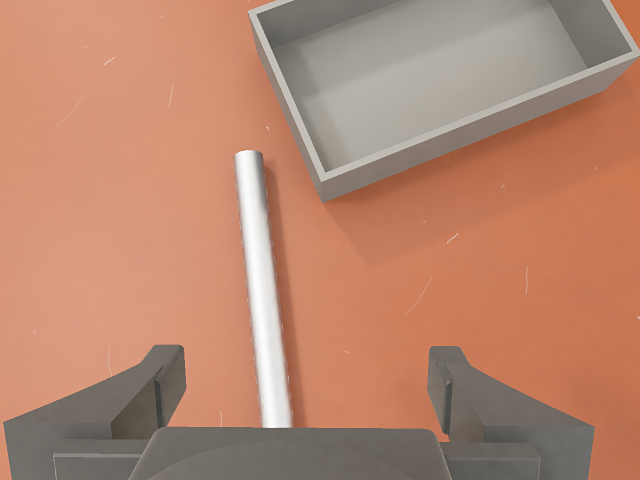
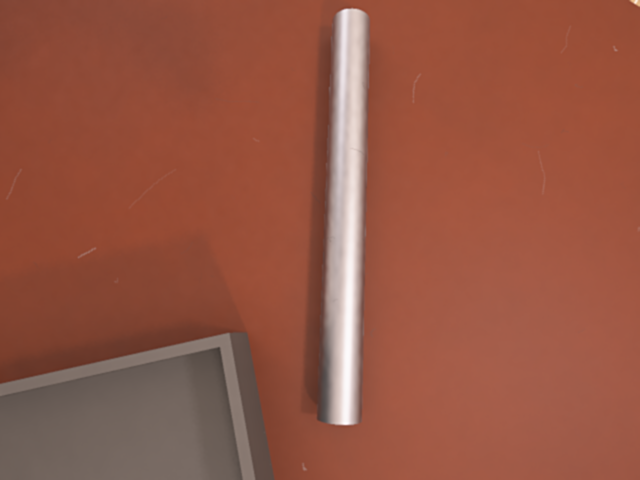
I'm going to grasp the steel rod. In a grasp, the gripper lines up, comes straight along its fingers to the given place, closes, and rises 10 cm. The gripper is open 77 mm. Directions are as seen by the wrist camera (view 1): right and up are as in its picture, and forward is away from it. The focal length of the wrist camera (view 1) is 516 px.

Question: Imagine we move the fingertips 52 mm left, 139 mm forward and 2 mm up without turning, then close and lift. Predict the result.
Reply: It's held firmly, and lifts cleanly.
